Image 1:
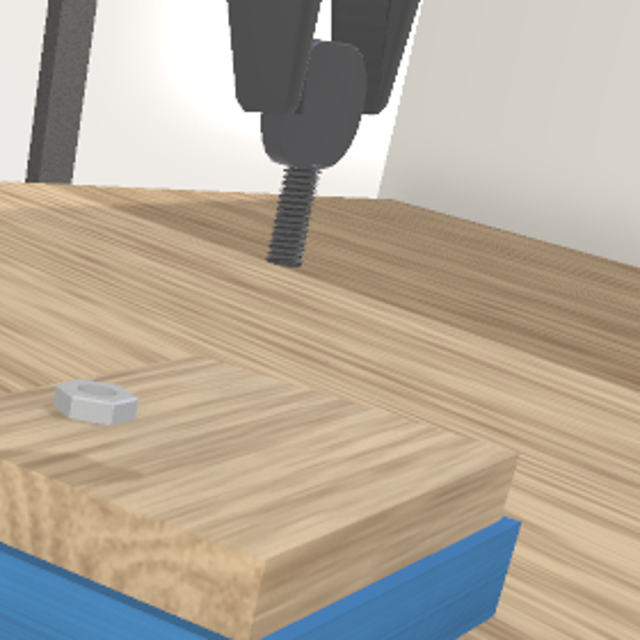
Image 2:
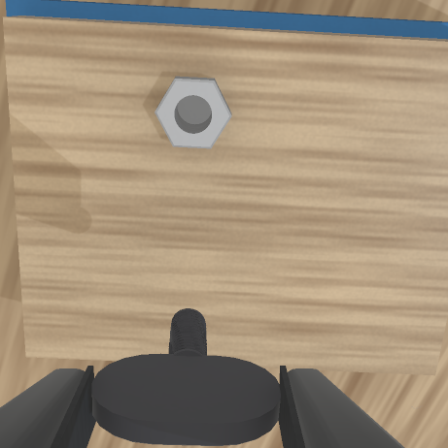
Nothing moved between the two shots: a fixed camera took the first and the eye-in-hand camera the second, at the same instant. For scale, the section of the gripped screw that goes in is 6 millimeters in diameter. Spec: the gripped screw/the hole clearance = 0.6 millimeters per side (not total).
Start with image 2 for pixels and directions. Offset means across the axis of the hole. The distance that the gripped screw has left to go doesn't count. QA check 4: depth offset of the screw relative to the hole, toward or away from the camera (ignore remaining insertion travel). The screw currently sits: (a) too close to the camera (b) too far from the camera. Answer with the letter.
b
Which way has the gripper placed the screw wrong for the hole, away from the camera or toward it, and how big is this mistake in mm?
Away from the camera, 30 mm.
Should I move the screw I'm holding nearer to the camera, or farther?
I should move it nearer.
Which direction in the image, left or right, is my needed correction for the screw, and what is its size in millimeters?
Left, 4 mm
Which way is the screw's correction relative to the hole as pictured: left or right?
Left
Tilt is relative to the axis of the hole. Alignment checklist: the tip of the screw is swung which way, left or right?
left
